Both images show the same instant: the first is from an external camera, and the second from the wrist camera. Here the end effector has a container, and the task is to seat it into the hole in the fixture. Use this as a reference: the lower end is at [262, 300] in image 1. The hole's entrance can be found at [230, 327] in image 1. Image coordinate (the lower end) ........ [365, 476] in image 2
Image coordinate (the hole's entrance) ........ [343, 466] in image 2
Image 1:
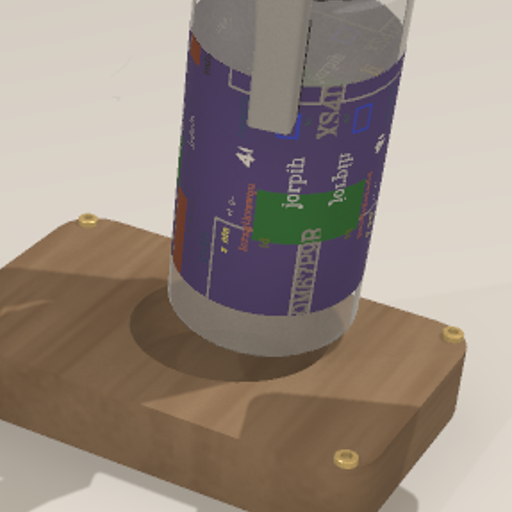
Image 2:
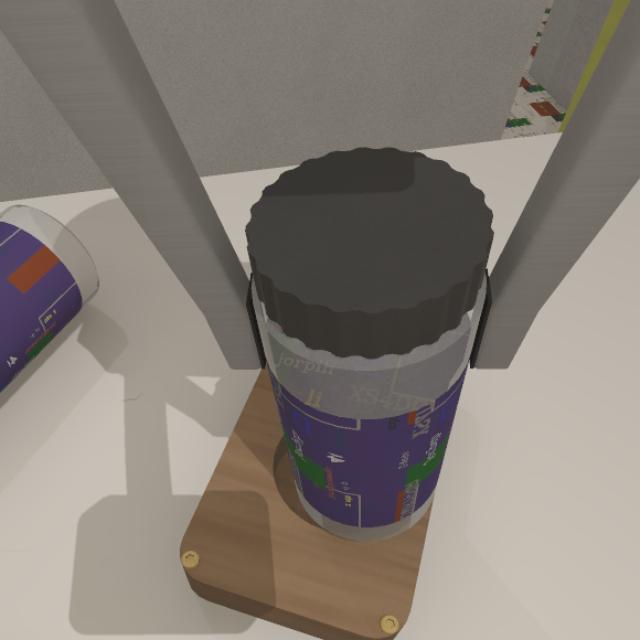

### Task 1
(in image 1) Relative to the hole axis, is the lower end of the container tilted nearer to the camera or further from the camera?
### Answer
Further

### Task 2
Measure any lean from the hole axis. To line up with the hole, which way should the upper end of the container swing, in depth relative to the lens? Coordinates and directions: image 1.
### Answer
Away from the lens

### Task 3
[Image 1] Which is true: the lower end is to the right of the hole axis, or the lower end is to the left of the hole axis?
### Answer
Right

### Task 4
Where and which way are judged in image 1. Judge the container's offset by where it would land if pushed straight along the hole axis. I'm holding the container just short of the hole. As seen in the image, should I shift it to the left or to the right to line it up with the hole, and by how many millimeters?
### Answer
To the left, 7.3 mm

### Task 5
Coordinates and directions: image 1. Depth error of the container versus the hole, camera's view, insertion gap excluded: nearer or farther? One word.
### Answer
farther

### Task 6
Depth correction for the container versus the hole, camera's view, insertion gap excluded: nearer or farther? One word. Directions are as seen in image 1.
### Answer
nearer

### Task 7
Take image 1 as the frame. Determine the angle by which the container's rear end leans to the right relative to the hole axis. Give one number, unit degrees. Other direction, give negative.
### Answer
1
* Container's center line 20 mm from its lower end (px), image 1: [270, 235]
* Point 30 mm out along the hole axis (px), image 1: [239, 219]
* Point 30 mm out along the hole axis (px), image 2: [354, 419]
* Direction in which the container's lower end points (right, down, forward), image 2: [0.08, 0.52, 0.85]
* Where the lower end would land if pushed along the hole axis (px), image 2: [363, 483]
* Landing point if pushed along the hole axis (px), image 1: [260, 318]

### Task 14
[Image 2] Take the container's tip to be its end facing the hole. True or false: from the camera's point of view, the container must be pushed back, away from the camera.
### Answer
True

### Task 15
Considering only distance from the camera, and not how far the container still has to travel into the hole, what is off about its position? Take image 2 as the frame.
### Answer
It is too close to the camera
